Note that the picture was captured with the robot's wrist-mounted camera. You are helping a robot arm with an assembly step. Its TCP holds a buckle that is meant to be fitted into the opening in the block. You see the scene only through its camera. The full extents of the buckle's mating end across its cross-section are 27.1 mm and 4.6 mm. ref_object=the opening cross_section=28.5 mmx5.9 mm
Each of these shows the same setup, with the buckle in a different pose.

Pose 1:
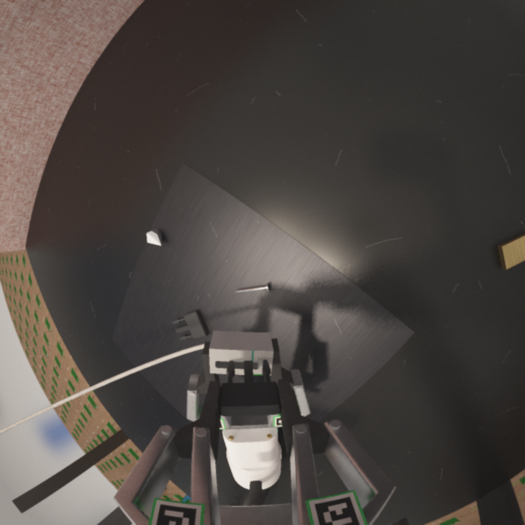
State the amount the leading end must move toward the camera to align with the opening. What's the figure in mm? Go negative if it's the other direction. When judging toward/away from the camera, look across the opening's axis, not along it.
-2.5
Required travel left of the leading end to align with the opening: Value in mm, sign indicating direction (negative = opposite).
7.3
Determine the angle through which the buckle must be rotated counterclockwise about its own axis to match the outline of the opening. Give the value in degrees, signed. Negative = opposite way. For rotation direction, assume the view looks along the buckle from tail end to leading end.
-4
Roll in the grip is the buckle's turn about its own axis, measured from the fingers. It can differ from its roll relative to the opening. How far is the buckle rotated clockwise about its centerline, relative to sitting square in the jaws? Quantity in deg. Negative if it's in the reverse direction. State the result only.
0

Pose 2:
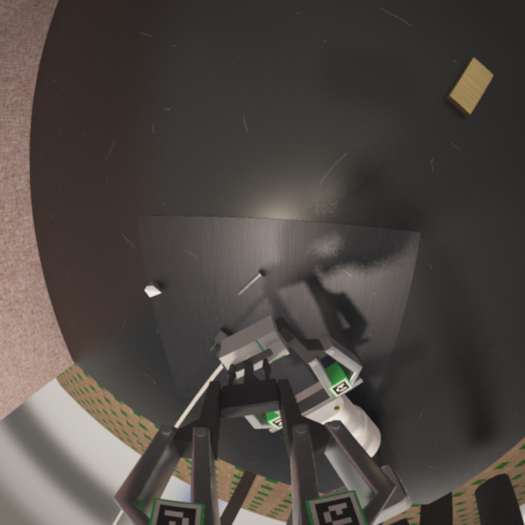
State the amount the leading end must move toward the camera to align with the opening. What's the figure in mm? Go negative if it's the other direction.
2.5
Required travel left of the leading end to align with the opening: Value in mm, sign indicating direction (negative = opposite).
-2.3
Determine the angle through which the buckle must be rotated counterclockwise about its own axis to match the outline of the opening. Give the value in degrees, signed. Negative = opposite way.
19
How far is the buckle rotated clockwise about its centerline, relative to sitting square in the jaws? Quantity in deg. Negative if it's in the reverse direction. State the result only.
-10

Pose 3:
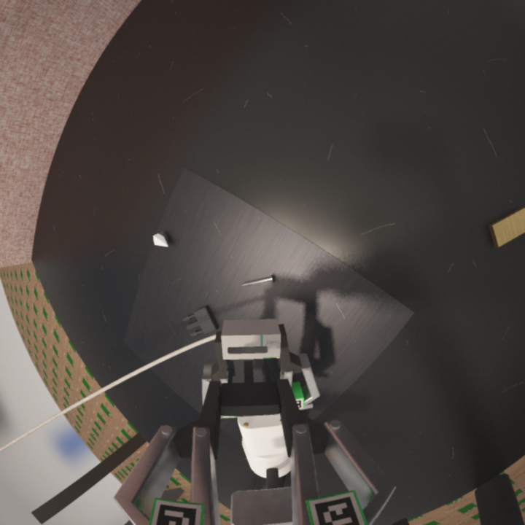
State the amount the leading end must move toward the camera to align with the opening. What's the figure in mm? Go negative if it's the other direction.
0.0
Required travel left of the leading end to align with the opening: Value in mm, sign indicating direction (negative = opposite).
0.0
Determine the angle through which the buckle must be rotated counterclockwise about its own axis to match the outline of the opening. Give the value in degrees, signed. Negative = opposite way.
0
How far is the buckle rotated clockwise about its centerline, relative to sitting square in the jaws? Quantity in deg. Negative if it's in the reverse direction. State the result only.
0

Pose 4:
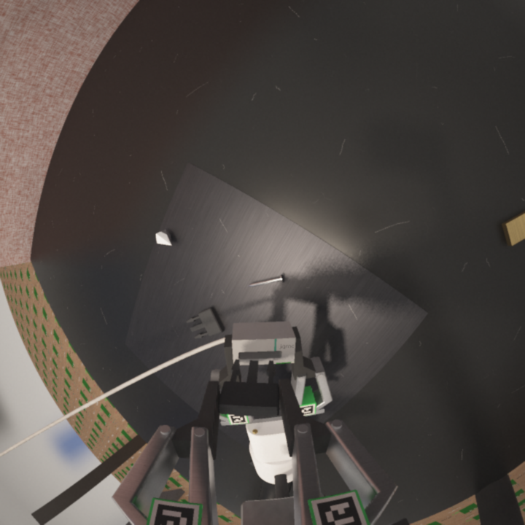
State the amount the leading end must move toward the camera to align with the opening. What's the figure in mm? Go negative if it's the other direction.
2.9
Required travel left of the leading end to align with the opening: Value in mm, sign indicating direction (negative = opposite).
-4.3
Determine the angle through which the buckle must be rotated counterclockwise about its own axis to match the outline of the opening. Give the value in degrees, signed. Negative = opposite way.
0
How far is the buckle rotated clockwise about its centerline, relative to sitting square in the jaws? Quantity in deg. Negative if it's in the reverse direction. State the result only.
0

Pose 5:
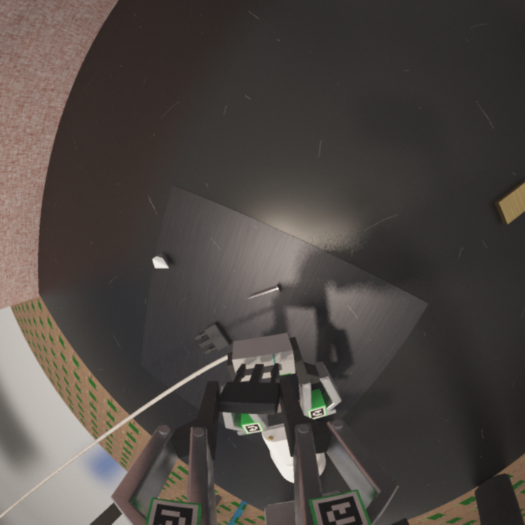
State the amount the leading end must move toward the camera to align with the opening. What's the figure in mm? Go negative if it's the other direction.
-7.6
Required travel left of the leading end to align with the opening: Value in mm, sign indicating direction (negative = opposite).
-0.5
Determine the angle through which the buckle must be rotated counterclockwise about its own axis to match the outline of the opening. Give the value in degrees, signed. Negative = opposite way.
2
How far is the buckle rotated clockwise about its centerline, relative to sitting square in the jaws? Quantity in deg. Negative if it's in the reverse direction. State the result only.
-6

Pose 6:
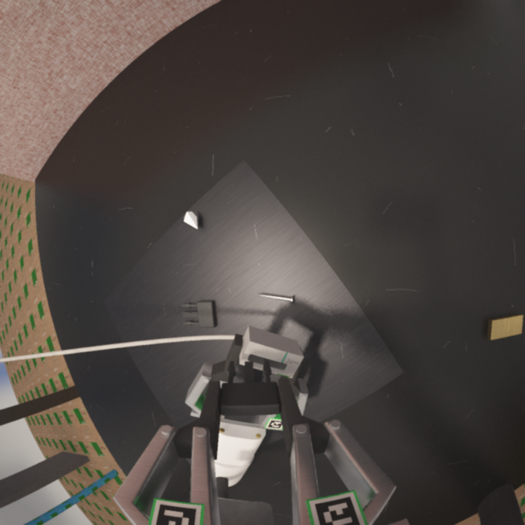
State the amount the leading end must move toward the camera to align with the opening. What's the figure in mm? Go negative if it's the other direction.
-7.8
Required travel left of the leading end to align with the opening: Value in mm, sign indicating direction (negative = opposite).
-12.3
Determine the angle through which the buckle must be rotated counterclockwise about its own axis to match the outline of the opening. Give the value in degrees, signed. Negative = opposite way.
-22
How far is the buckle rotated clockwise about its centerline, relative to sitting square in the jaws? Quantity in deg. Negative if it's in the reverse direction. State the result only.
0

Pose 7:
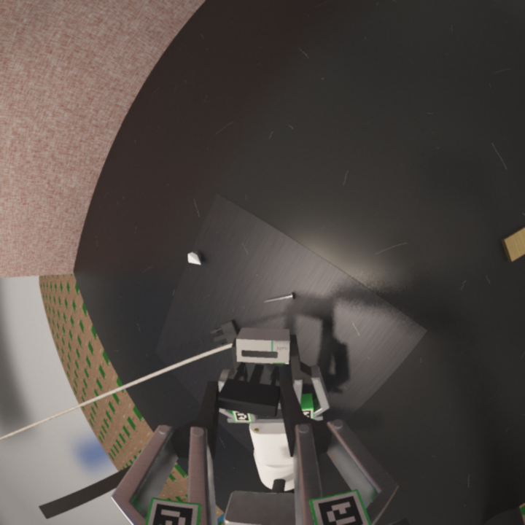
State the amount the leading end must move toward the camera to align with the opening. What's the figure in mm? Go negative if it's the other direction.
-6.9
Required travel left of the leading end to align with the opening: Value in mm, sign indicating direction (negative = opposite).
2.3
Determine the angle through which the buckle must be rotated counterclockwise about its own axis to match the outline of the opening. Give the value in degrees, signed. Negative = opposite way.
4
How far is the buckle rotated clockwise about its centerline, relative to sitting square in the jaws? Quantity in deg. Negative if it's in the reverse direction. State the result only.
4

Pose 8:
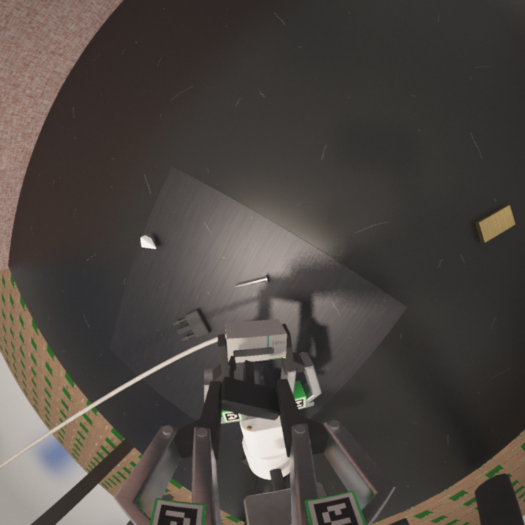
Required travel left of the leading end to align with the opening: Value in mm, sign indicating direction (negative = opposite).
-5.4
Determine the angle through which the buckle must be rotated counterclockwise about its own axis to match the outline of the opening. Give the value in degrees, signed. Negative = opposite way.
20
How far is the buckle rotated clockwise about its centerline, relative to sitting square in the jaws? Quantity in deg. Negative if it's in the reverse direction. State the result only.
20
